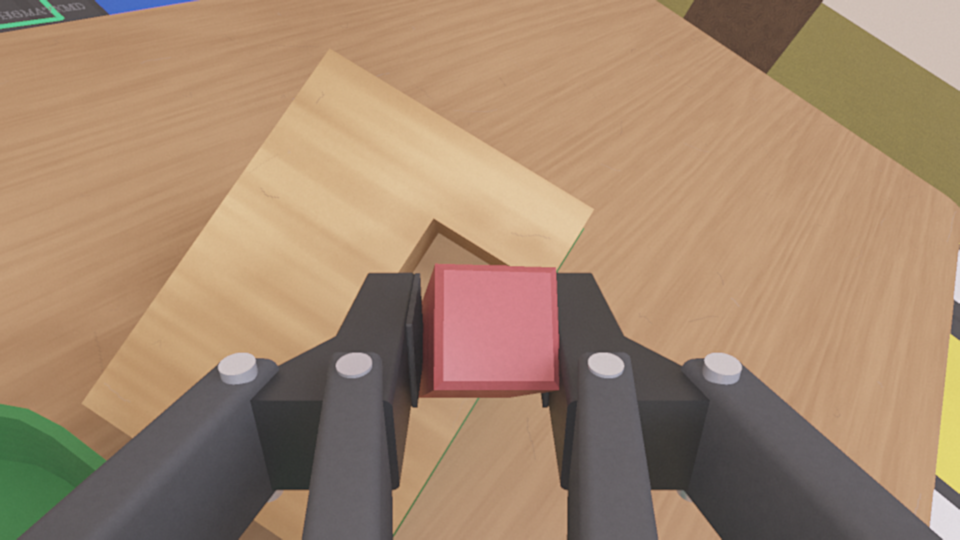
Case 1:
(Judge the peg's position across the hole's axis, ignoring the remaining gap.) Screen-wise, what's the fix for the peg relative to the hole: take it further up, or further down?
Take it further up on the screen.
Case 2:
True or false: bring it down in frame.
False
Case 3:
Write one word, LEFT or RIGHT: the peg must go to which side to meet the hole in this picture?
LEFT
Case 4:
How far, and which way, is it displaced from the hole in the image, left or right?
4 mm right
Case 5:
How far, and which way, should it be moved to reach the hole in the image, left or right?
4 mm left
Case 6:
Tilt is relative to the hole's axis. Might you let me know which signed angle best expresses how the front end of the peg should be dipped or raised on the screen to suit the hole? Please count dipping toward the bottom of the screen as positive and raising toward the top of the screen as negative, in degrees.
-6°
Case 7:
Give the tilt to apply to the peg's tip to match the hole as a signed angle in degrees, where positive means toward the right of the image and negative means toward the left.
+9°
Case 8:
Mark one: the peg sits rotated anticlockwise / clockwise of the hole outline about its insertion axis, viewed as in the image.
anticlockwise
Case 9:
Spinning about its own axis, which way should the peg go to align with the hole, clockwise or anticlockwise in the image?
It should go clockwise.
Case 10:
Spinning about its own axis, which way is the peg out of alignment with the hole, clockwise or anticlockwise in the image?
It's out anticlockwise.
